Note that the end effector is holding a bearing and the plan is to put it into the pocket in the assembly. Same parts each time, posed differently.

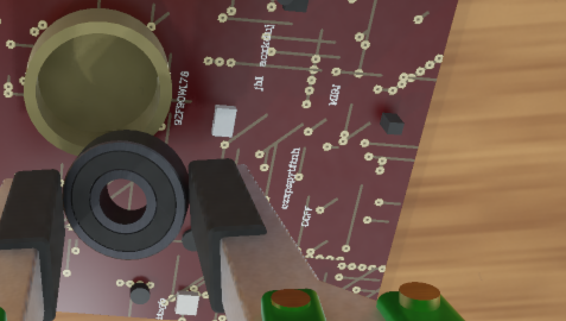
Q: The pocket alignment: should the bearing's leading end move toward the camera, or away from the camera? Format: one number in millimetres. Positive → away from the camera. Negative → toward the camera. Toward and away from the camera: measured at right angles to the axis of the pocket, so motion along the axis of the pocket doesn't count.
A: -18.3
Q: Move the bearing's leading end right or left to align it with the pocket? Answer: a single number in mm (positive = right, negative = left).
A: -5.4
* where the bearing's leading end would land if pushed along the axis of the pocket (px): [129, 175]
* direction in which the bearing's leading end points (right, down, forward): [0.23, -0.23, 0.94]

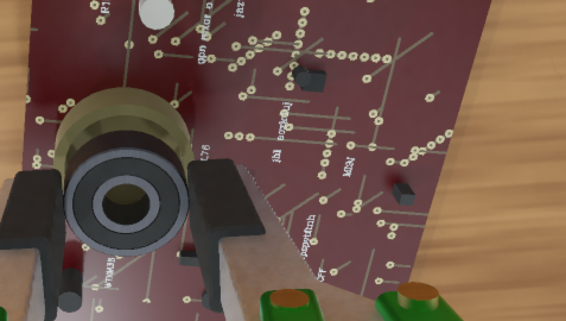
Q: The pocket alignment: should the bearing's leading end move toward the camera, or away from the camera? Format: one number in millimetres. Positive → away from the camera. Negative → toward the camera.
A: 0.1
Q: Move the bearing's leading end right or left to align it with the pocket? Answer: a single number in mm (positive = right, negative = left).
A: 0.0
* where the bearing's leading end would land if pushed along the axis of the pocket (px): [123, 168]
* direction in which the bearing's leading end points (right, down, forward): [0.01, -0.40, 0.92]

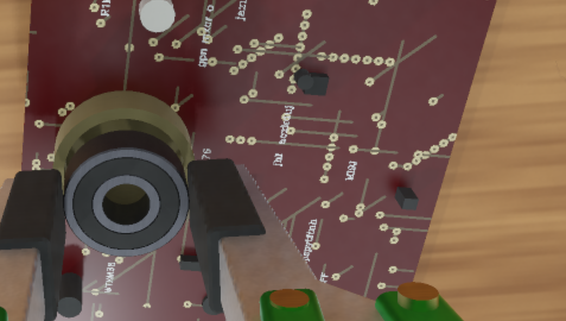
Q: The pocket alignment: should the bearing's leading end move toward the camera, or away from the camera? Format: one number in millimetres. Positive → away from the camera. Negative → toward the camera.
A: 0.0
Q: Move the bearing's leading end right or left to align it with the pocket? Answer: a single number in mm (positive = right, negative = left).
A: 0.0
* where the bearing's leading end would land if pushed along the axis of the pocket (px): [124, 173]
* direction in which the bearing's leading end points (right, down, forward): [0.01, -0.40, 0.92]

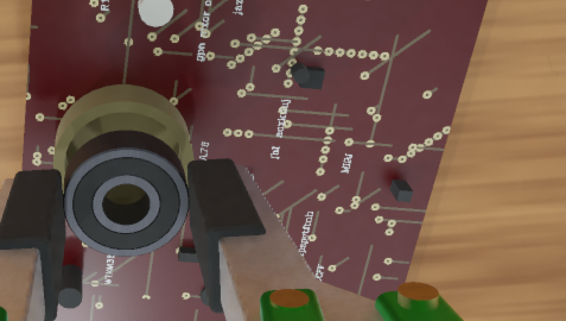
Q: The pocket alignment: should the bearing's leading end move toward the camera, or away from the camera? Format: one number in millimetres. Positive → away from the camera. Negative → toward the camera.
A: 0.0
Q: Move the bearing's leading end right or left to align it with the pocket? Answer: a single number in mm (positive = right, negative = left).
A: 0.0
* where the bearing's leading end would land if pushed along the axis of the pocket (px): [123, 165]
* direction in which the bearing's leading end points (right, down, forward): [0.00, -0.40, 0.92]

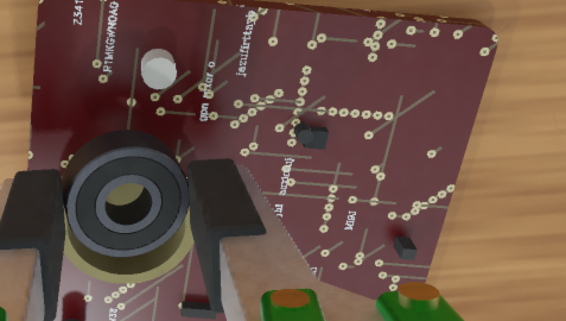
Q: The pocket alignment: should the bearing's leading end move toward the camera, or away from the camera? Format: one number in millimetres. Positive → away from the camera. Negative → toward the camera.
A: 10.7
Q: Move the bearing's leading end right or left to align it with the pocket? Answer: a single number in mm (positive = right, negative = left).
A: 0.5
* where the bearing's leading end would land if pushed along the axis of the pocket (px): [121, 179]
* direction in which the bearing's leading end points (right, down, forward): [-0.14, -0.38, 0.91]

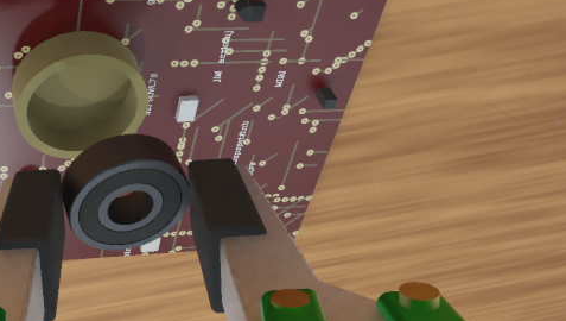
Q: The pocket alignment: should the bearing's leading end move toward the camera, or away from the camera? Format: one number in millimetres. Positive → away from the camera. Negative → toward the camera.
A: -1.6
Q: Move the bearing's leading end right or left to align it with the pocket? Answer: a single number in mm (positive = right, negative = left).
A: -3.4
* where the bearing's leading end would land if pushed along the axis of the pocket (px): [99, 110]
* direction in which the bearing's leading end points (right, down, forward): [-0.22, -0.61, 0.76]

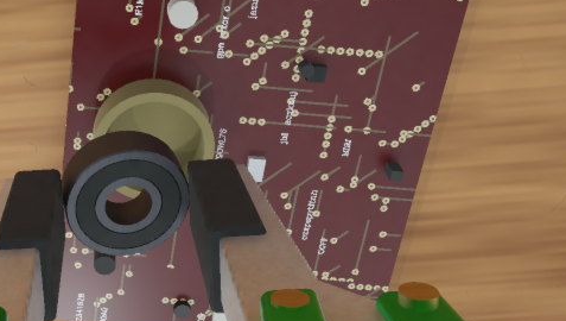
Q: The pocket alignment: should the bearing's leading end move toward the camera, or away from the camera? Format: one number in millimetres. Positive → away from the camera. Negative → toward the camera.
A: 10.2
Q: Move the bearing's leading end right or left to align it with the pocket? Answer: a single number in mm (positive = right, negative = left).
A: 7.6
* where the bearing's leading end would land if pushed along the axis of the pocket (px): [117, 112]
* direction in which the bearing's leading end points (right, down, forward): [-0.14, -0.45, 0.88]

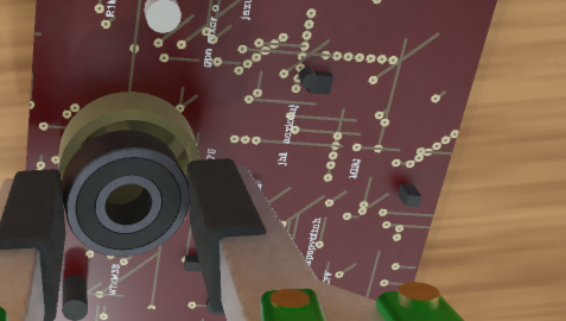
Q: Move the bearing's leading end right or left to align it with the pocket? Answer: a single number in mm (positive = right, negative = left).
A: 2.0
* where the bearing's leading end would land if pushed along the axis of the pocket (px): [120, 174]
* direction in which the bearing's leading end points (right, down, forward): [-0.14, -0.40, 0.90]
